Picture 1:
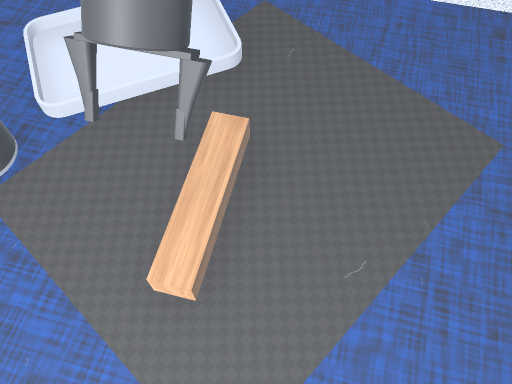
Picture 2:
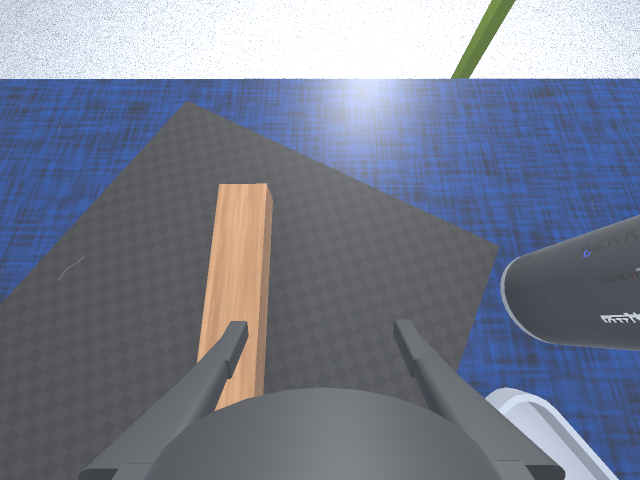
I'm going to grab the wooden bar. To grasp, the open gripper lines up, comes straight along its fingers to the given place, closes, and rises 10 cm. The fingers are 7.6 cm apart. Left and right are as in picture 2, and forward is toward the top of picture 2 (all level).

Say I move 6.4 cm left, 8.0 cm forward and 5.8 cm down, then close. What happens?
It's held firmly, and lifts cleanly.
